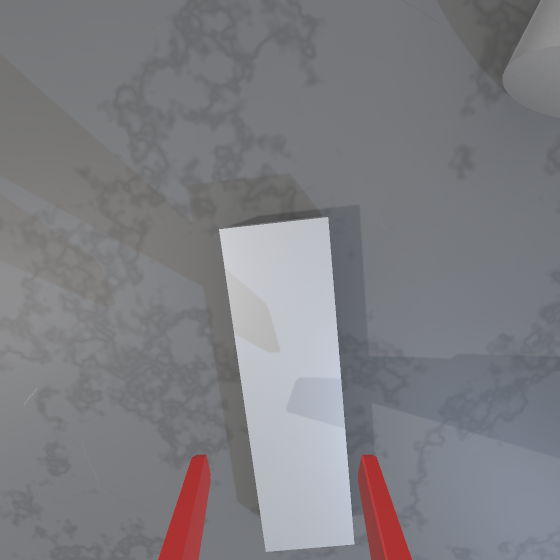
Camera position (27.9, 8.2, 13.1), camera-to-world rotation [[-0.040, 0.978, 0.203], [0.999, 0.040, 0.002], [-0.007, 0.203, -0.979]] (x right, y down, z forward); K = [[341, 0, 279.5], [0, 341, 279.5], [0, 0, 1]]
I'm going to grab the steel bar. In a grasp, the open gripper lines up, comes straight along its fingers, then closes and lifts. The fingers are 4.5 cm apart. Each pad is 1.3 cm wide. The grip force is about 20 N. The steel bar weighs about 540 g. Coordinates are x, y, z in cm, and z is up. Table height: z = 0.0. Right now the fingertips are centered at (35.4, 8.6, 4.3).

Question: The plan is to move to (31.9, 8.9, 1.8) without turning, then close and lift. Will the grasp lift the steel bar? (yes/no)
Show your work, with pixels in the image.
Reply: Open fingertips: (231, 327) and (360, 327)
Their height above the table: 1.8 cm
Way in: clear.
Between the pads: nothing. They close 0.2 cm short of it.
Answer: no

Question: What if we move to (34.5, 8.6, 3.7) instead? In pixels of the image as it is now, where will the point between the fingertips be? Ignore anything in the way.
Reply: (285, 427)

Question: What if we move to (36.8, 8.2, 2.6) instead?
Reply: (270, 462)

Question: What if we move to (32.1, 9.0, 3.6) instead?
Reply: (301, 352)

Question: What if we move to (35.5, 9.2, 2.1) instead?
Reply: (300, 424)

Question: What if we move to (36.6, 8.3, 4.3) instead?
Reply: (273, 499)
